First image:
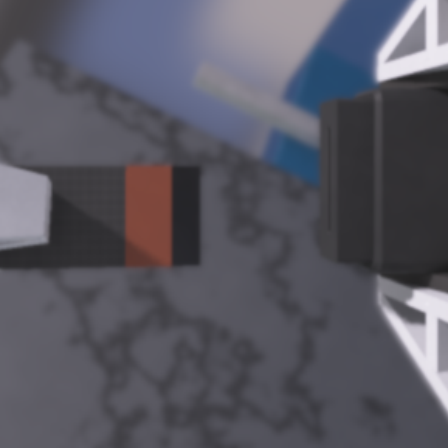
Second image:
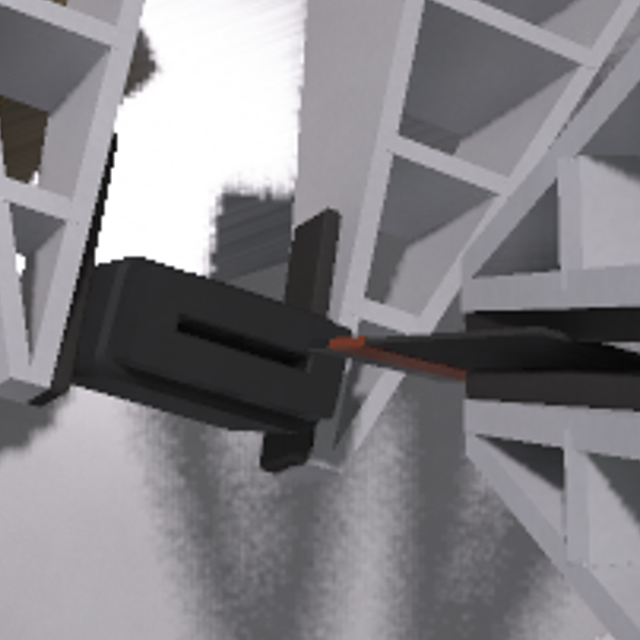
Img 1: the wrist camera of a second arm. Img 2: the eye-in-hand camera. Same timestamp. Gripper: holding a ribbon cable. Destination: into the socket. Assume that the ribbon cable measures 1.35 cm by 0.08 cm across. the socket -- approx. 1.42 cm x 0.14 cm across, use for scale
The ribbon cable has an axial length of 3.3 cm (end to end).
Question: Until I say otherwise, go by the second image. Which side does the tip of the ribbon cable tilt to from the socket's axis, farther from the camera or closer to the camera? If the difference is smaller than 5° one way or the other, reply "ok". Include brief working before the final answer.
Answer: Tip at (375, 361)
30 mm back along its center line: (590, 353)
If it were straight, that would be at (591, 352)
The difference has a component of 1.3 px closer to the camera
At about 11.94 px/mm, that's 1.3 / 11.94 = 0.1 mm
Its tail end leans asin(0.1 / 30) = 0° that way
So: ok
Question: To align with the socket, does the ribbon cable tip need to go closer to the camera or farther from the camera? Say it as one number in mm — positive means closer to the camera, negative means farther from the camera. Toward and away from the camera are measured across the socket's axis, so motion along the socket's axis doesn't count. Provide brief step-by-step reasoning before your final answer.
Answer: The second image: tip at (375, 361), socket at (245, 344)
The first image: tip at (200, 215), socket at (327, 180)
Let g be the gap along the axis, d the offset away from the second image's camera, and s the offset downward in the second image
s ≈ 2.3 mm
In the second image it looks 11.2 mm out along the axis: 0.42 g + 0.91 d - 0.02 s = 11.2
In the first image it looks 17.3 mm out along the axis: 0.96 g - 0.08 d + 0.25 s = 17.3
Solving: g = 17.8 mm, d = 4.2 mm
So: +4.2
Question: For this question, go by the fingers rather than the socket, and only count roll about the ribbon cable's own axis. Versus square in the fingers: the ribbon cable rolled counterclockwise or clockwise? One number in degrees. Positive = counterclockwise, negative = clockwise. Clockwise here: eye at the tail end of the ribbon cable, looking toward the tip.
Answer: -14
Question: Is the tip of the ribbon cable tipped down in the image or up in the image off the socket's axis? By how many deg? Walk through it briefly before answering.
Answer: Tip at (375, 361)
30 mm back along its center line: (590, 353)
If it were straight, that would be at (591, 352)
The difference has a component of 1.0 px down in the image
At about 14.56 px/mm, that's 1.0 / 14.56 = 0.1 mm
Its tail end leans asin(0.1 / 30) = 0° that way
So: 0°
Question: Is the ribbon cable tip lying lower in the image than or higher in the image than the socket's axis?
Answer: lower
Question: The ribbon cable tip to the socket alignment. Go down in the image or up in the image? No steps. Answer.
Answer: up
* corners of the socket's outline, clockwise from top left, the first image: (326, 129), (329, 129), (329, 231), (326, 231)
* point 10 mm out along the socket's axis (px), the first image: (257, 180)
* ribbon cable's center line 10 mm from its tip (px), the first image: (125, 216)
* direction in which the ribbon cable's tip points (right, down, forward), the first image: [0.98, 0.00, 0.17]
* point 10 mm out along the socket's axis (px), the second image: (291, 340)
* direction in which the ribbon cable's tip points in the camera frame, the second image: [-0.39, 0.06, 0.92]
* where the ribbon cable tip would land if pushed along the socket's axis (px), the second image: (285, 365)
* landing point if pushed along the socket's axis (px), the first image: (326, 213)
